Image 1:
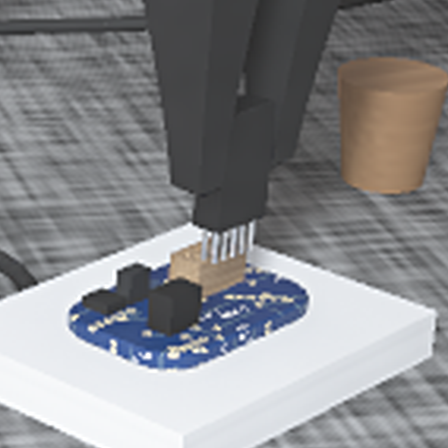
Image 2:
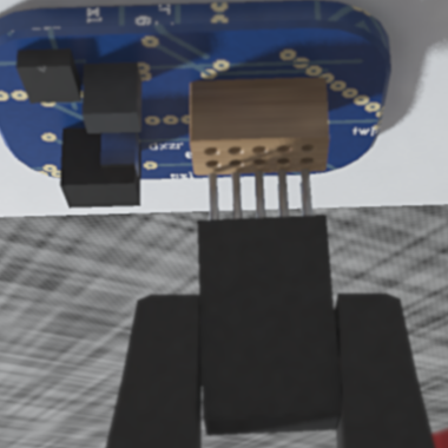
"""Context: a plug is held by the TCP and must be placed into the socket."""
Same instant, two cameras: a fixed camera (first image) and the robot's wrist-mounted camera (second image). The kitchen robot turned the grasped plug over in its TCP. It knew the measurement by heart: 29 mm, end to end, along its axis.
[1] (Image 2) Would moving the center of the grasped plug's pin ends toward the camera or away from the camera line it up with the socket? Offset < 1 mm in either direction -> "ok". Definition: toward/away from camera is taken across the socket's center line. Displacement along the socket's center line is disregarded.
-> toward
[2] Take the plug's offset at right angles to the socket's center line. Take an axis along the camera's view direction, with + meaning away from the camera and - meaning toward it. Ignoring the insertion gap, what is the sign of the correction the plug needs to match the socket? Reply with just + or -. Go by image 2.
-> -
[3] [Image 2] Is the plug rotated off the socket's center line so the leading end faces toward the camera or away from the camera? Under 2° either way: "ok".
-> ok
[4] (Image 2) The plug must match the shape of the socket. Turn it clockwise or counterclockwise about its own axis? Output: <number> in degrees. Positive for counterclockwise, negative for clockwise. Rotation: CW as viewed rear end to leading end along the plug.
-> 1
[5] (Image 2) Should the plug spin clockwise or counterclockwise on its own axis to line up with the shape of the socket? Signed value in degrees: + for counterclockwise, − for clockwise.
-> 1
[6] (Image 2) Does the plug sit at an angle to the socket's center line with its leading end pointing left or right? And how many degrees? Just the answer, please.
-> left, 1°
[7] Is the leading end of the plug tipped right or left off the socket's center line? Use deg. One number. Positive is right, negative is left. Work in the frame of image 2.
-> -1
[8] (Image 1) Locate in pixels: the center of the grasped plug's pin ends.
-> (226, 254)
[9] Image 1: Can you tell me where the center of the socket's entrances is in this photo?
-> (209, 248)
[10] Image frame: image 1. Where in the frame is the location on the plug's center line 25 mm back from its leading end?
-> (236, 123)
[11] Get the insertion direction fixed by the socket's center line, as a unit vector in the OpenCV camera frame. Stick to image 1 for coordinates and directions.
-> [0.00, 0.91, 0.43]
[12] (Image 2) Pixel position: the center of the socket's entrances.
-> (259, 156)
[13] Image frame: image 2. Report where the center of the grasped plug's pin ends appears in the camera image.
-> (258, 179)
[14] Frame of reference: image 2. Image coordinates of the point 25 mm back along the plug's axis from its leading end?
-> (270, 392)
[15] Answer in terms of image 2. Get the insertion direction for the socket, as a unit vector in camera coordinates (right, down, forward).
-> [-0.02, -0.95, 0.32]
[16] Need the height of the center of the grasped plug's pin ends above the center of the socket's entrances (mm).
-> 0 mm
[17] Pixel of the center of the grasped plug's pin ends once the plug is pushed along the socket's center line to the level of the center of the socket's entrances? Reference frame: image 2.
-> (258, 176)
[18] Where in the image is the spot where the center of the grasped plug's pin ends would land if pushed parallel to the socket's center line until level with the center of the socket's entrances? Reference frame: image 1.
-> (226, 255)
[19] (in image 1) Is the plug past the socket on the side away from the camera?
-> No
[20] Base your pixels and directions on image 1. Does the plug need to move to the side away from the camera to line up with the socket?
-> Yes
